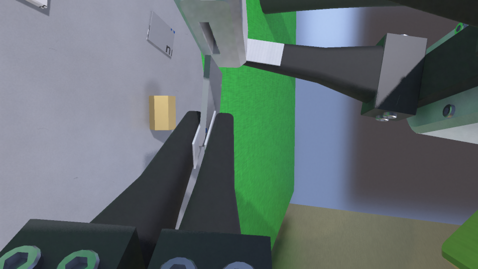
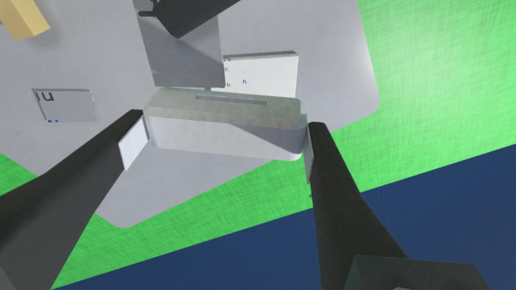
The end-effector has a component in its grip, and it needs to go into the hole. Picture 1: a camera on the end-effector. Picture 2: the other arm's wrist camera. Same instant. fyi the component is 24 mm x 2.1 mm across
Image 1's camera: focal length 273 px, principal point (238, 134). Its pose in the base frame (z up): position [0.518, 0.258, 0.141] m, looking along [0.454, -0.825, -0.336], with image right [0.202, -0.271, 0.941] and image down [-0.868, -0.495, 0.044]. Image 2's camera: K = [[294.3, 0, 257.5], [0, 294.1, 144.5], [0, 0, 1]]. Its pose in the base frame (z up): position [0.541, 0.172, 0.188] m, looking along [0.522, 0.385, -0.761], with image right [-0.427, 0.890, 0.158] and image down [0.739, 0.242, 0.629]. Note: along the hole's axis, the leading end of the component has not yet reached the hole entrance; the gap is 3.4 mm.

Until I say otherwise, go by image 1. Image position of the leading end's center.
(214, 64)
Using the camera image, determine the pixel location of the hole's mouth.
(210, 40)
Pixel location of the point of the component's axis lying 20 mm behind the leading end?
(211, 115)
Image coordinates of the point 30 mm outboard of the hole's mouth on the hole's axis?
(204, 128)
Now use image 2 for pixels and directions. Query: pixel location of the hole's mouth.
(231, 99)
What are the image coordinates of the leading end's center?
(190, 86)
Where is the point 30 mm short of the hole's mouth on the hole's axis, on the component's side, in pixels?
(228, 6)
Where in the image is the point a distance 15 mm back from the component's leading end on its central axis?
(182, 42)
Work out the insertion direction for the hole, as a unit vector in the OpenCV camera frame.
[-0.03, 0.76, 0.65]
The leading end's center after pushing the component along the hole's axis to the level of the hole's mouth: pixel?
(191, 94)
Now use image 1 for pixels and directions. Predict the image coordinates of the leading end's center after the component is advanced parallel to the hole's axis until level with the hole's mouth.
(215, 56)
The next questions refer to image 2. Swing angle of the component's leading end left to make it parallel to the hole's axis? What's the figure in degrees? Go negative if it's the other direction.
3
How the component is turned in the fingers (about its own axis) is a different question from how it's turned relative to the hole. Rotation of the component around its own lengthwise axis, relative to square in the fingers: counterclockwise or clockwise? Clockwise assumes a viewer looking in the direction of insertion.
counterclockwise
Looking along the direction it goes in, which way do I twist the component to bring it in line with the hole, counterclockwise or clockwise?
Twist it 2° clockwise.
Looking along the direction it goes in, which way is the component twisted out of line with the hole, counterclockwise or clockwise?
It's twisted 2° counterclockwise out of line.
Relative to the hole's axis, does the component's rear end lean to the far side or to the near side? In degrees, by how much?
far side, 1 deg
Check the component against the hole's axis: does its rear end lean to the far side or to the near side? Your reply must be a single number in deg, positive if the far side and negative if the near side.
1
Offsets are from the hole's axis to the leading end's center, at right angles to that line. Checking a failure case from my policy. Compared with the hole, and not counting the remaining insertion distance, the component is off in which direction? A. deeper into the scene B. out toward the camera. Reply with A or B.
A
